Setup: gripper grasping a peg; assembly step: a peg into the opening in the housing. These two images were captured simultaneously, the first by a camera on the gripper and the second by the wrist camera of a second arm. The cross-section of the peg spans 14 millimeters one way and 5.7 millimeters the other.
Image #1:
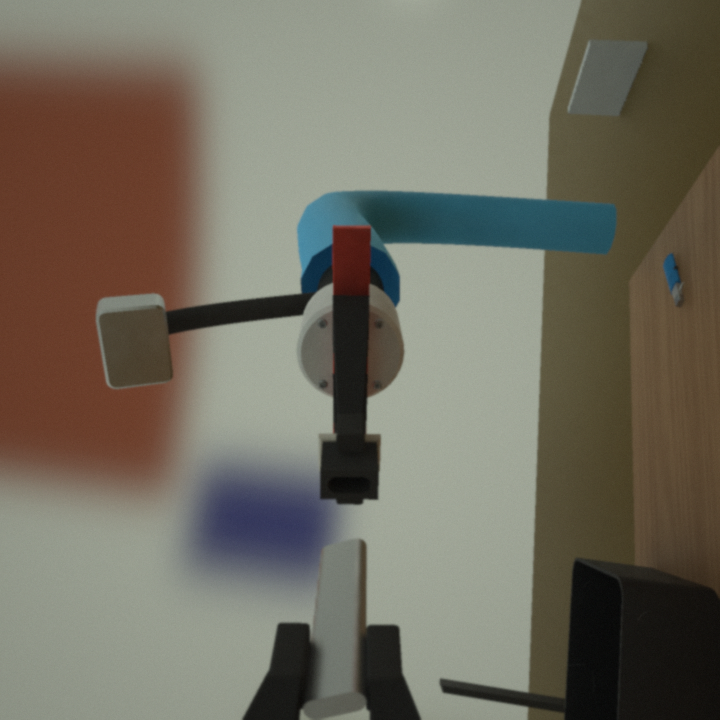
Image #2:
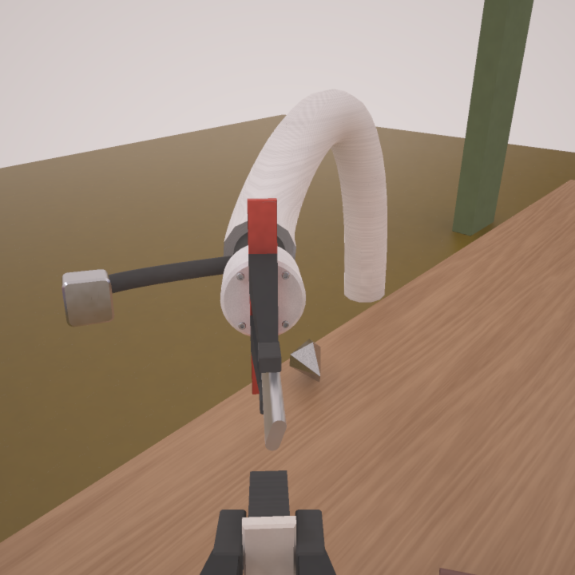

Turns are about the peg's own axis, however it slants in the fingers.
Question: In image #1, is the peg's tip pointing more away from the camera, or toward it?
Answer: Away

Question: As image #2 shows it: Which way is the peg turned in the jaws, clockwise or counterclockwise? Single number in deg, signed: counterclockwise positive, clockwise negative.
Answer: -17.8

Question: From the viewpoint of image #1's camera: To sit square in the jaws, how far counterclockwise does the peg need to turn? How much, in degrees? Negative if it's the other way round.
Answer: -17.8
